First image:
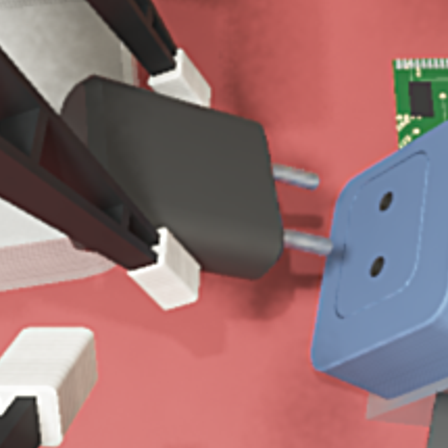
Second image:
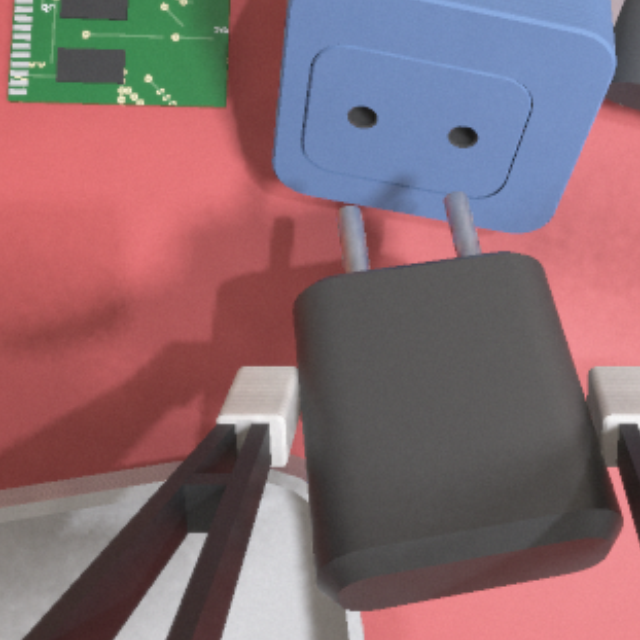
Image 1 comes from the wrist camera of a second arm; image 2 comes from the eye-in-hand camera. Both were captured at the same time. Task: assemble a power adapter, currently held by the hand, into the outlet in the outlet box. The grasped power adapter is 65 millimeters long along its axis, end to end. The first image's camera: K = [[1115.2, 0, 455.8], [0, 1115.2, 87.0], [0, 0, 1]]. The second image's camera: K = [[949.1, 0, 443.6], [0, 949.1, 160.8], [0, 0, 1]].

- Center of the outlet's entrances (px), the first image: (381, 233)
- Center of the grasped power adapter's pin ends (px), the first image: (321, 214)
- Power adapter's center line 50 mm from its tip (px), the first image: (138, 171)
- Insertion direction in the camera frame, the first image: [0.74, 0.46, 0.49]
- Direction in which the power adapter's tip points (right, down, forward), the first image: [0.72, 0.26, 0.64]
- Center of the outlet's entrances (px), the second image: (413, 127)
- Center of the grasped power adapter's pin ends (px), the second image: (402, 204)
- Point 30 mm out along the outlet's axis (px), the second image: (395, 251)
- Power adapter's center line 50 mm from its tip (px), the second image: (455, 468)
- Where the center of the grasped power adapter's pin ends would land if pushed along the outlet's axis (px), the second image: (410, 142)
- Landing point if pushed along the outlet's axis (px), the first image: (371, 239)
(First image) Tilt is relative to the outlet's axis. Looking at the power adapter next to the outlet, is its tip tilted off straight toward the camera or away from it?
Its tip is tilted off away from the camera.
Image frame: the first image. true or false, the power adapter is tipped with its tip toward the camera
false
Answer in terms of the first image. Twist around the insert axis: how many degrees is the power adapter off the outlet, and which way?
11.2°, counterclockwise
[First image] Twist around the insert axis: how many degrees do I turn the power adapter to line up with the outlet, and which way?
11.2°, clockwise
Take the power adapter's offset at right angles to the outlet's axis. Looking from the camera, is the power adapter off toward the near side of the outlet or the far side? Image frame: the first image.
Far side
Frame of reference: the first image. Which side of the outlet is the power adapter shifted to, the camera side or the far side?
The far side, 3.1 mm.
